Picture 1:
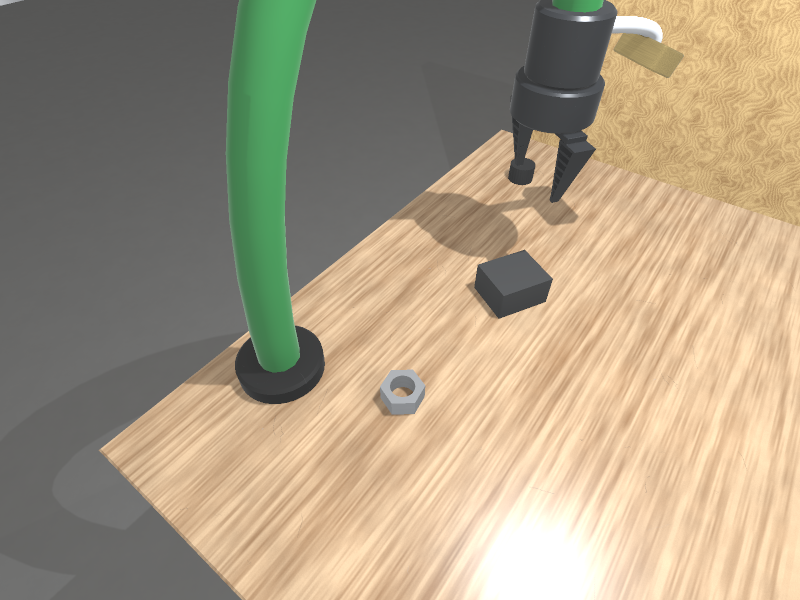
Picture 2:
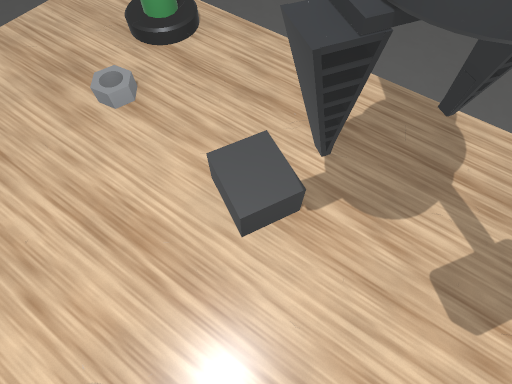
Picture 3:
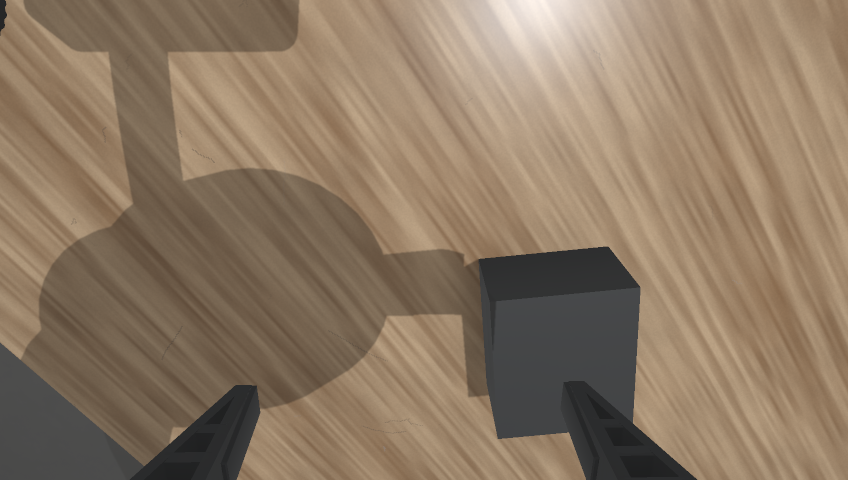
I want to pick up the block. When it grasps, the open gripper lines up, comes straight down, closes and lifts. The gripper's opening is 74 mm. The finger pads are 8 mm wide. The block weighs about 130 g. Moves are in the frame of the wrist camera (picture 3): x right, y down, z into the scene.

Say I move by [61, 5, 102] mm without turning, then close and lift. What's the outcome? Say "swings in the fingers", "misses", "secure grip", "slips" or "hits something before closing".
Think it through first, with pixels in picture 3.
Open fingertips: [474, 344] and [649, 342]
Their height above the table: 21 mm
Way in: clear.
The fingers overlap it by 17 mm from their tips.
Width at the pads: 56 mm
Once gripped, the pads press on it about 5° from head-on.
Weight: about 130 g
Center of mass: [553, 341], 1 mm horizontally from the middle of where it's gripped
The pads can hold that.
Answer: secure grip
